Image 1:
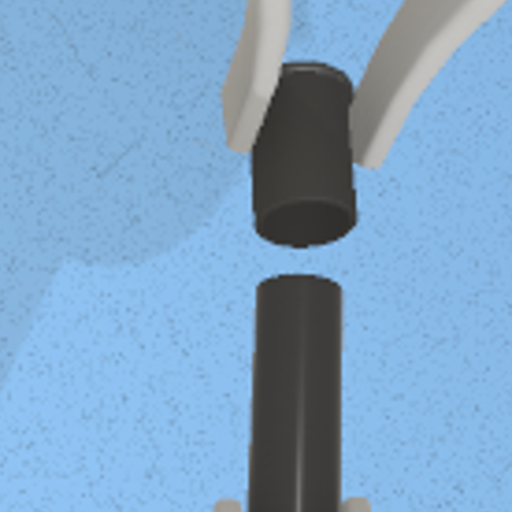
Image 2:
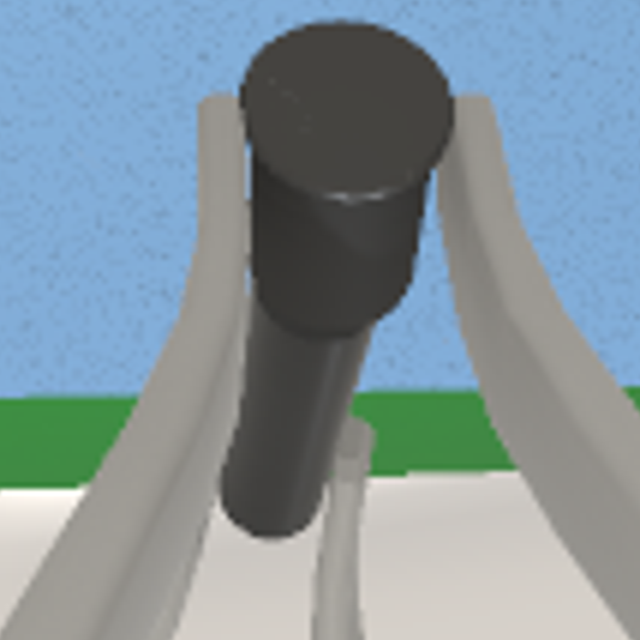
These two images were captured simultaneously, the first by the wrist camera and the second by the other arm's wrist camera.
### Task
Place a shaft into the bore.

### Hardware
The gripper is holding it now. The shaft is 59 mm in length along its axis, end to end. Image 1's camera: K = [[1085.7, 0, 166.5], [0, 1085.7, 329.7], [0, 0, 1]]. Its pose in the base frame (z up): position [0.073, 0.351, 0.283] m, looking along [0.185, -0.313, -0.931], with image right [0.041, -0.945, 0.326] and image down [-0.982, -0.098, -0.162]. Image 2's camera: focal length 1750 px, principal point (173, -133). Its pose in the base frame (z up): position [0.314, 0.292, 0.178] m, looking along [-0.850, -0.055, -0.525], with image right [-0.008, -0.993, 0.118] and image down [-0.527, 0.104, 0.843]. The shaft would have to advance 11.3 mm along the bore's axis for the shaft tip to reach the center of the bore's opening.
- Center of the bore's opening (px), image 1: (305, 224)
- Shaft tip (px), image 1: (299, 291)
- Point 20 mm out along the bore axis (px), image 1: (312, 327)
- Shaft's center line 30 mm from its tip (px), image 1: (294, 456)
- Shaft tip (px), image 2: (319, 280)
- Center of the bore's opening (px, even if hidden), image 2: (331, 256)
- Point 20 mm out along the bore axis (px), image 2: (322, 350)
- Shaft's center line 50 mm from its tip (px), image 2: (276, 458)
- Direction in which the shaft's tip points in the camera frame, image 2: [0.06, -0.66, -0.75]
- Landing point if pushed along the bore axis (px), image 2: (324, 225)
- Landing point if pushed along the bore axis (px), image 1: (295, 235)
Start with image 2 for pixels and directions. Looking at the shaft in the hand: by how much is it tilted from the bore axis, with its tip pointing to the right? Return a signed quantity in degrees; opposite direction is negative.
+4.2
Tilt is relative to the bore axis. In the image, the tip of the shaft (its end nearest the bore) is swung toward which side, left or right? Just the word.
right
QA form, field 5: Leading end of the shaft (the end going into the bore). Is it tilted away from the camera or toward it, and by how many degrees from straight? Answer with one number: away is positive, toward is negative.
-3.0°
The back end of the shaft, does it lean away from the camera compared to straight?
Yes
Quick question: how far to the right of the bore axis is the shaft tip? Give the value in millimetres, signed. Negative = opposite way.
-1.1
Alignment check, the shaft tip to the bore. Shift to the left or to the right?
Right
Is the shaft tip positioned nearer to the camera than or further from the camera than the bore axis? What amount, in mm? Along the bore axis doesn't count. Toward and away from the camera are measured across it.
Further, 3.9 mm
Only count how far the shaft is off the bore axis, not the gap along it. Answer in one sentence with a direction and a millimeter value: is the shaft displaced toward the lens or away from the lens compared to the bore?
It is displaced 3.9 mm away from the lens.
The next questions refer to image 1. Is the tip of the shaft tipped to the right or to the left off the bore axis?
Right
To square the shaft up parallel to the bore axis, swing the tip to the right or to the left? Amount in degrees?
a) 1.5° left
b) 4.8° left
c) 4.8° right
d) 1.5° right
b
